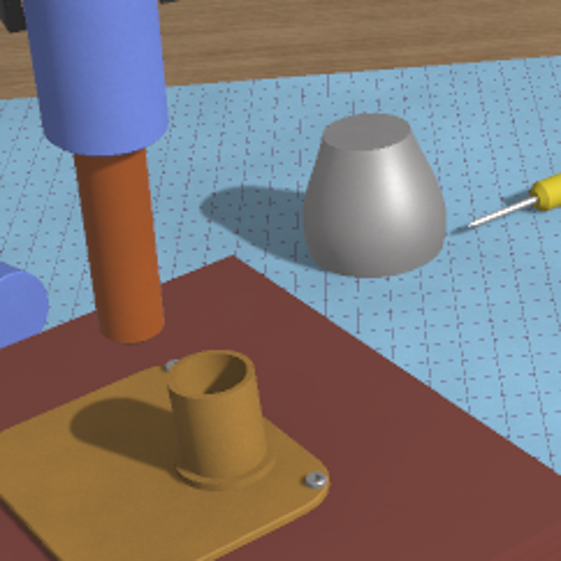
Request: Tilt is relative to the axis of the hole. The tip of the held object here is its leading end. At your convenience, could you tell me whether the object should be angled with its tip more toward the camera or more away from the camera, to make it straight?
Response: Toward
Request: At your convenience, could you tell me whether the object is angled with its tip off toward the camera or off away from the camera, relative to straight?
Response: Away
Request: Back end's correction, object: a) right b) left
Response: b
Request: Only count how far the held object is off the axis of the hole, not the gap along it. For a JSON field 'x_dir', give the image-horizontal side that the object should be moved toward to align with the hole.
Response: right
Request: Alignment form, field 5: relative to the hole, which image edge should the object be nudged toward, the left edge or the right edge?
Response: Right edge
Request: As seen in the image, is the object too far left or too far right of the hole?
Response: Too far left
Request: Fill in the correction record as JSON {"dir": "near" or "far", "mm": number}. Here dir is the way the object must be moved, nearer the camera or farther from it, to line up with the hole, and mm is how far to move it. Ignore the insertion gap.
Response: {"dir": "far", "mm": 7.9}
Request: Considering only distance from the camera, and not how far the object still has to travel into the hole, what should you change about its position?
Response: Move it farther from the camera
